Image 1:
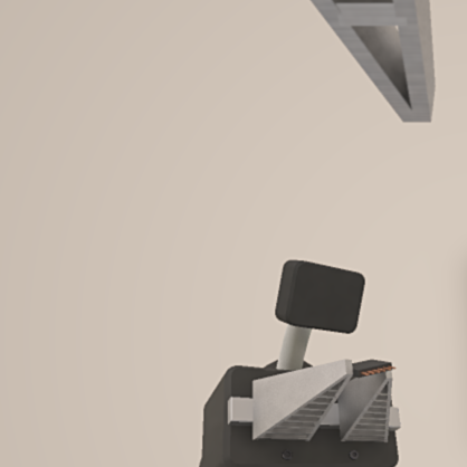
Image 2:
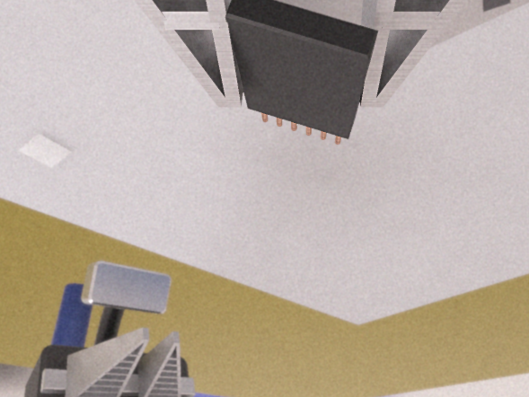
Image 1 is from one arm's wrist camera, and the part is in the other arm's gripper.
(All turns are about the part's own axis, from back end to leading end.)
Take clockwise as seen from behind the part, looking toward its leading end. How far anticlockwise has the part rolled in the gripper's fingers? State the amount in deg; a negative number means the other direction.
-18

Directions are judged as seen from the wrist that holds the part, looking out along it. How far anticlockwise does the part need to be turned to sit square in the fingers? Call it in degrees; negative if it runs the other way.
18

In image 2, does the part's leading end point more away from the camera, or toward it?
Away
